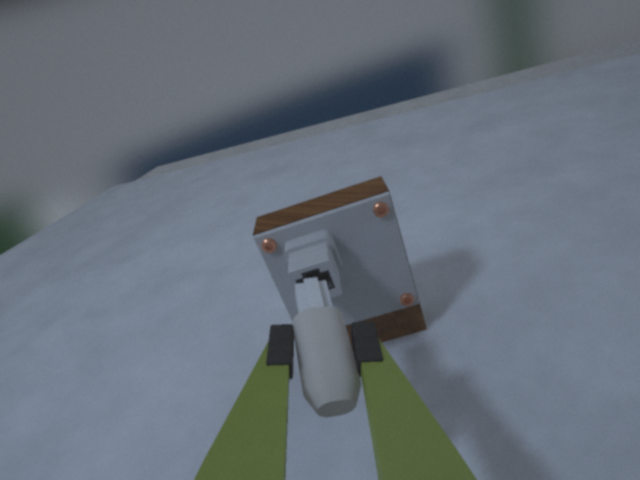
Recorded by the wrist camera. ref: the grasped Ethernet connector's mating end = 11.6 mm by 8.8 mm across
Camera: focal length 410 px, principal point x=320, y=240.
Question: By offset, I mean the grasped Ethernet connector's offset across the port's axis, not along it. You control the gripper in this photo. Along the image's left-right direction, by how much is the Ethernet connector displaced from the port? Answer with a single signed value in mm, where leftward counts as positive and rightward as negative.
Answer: +2 mm
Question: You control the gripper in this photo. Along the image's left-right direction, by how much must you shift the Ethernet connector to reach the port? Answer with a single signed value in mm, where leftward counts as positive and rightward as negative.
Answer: -2 mm
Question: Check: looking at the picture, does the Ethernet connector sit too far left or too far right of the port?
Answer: Too far left
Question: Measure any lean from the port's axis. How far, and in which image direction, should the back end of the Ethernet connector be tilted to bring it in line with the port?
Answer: 7° to the left
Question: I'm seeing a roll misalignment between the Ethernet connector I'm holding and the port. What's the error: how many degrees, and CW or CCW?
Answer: 18° CW
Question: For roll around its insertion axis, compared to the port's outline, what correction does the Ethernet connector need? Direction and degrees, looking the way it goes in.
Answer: Counterclockwise 18°
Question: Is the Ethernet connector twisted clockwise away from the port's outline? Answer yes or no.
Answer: Yes
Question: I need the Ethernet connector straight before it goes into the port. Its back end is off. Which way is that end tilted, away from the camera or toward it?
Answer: Away from the camera.
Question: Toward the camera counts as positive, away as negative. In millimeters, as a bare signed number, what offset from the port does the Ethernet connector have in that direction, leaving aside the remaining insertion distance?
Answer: 5
